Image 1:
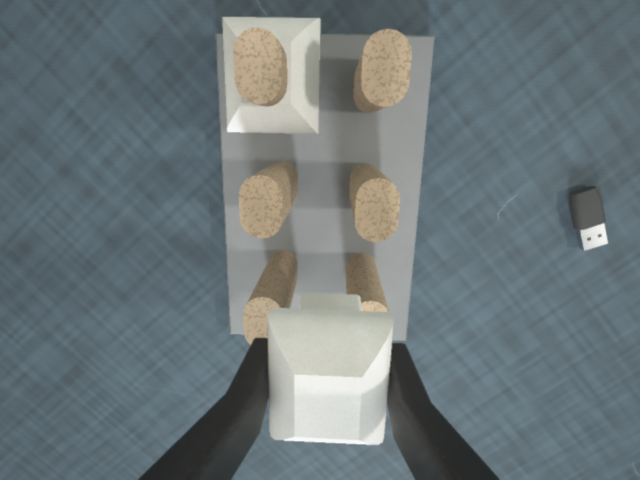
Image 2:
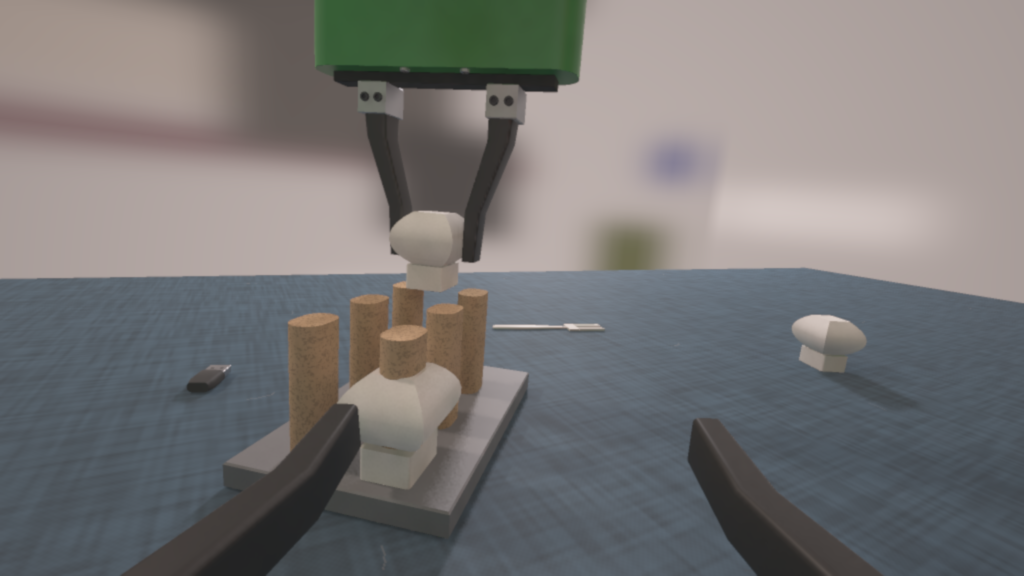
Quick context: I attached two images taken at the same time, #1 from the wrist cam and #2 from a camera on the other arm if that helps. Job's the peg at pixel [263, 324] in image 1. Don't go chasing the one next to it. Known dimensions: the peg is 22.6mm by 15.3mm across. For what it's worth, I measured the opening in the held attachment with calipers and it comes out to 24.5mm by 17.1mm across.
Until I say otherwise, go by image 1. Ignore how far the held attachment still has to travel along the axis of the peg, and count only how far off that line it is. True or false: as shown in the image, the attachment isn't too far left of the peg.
True
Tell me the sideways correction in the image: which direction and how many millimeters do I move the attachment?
Left, 25.3 mm
